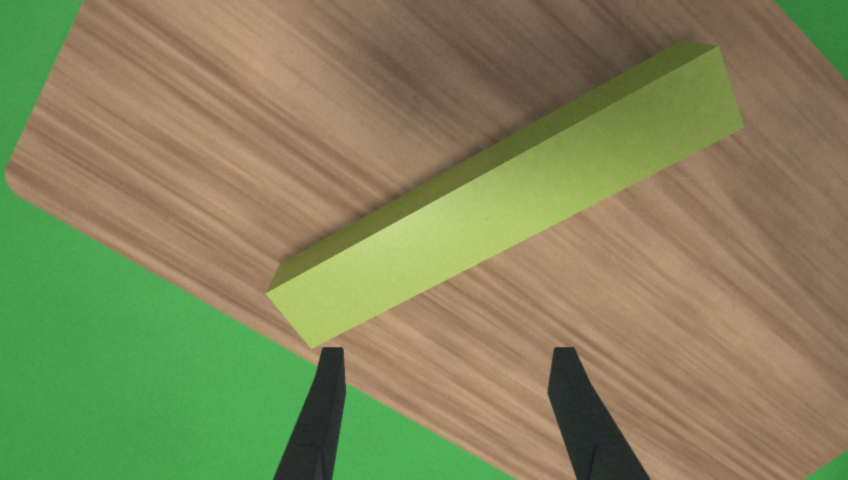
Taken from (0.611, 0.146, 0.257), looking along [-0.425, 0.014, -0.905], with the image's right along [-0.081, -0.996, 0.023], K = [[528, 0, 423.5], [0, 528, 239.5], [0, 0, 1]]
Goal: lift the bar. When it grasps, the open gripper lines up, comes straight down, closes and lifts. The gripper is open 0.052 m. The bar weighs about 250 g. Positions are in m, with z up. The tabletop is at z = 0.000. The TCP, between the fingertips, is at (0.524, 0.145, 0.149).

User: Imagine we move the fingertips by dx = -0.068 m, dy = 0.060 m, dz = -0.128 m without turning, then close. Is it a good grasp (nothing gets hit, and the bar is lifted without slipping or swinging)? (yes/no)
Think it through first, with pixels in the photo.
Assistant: Open fingertips: (277, 325) and (376, 325)
Their height above the table: 0.021 m
Way in: clear.
The fingers overlap it by 0.010 m from their tips.
They meet a corner or a slope.
That's too steep for friction to hold.
Answer: no
